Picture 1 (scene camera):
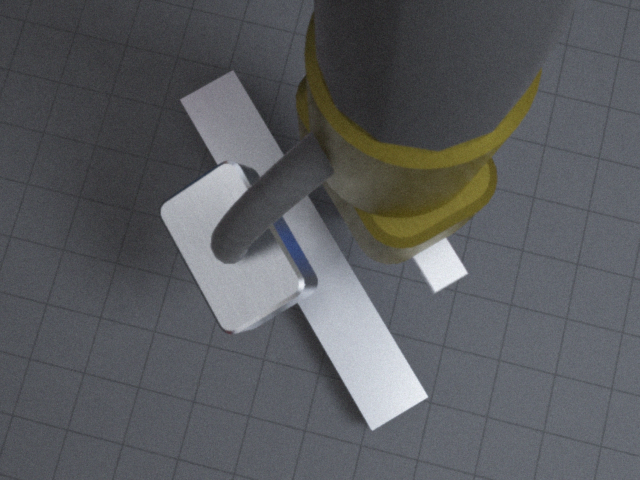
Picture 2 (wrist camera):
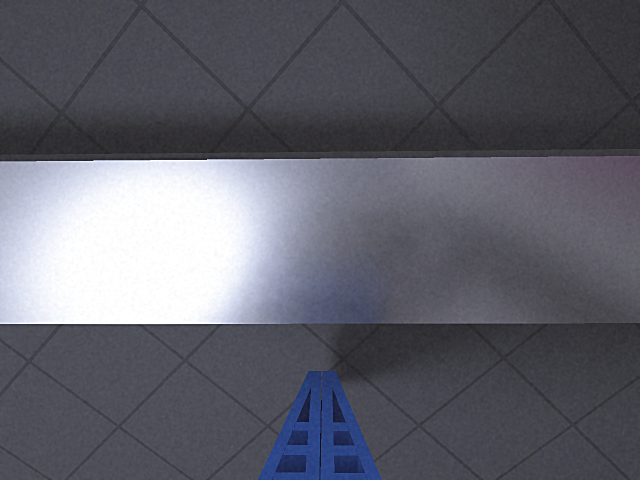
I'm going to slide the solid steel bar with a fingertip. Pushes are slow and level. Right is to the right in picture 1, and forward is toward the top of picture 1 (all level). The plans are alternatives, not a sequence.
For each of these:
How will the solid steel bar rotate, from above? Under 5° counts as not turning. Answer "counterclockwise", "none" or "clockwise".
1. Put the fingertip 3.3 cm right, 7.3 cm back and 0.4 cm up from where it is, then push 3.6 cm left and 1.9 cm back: clockwise
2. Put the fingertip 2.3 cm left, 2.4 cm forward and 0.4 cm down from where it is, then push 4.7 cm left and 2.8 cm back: counterclockwise
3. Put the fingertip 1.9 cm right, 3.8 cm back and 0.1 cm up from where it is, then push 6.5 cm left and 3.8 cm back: clockwise
